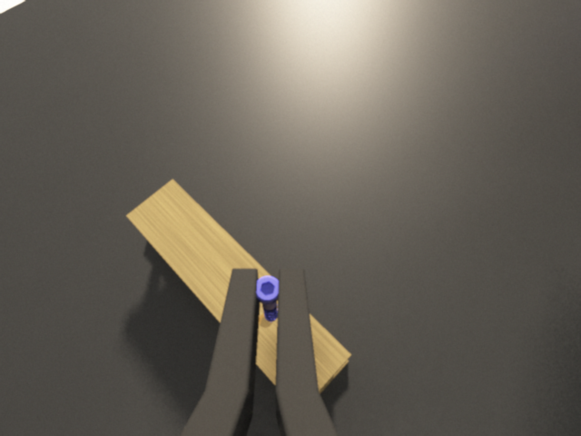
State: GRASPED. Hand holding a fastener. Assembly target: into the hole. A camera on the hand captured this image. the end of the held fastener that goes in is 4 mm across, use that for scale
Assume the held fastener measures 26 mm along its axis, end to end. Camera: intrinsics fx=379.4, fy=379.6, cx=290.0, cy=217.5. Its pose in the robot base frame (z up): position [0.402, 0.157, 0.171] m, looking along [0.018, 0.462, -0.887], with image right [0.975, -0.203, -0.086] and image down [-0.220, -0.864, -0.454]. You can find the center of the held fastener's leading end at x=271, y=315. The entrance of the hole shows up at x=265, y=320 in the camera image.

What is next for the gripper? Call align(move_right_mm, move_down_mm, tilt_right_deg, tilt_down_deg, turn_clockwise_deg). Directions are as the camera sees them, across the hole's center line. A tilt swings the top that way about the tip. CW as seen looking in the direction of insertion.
align(-3.7, -1.6, -6, 1, 0)

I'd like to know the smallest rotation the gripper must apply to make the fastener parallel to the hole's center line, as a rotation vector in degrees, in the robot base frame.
[-1, -6, 0]

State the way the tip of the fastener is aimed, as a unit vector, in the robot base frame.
[-0.10, 0.01, -1.00]

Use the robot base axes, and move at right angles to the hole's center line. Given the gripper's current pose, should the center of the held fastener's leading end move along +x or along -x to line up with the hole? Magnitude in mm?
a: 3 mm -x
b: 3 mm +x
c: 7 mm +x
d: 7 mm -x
a

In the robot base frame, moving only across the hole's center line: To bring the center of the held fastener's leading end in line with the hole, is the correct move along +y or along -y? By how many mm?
+y, 2 mm
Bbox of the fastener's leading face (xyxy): [264, 308, 277, 322]
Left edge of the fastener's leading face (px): x=264, y=315
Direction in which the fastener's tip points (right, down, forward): [-0.01, 0.47, 0.89]
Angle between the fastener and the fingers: 73°

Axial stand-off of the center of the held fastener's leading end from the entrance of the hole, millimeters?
Can't tell exactly from nearly end-on: probably 6 to 20 mm. A side view would help.
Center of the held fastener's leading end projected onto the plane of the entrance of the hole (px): x=276, y=325
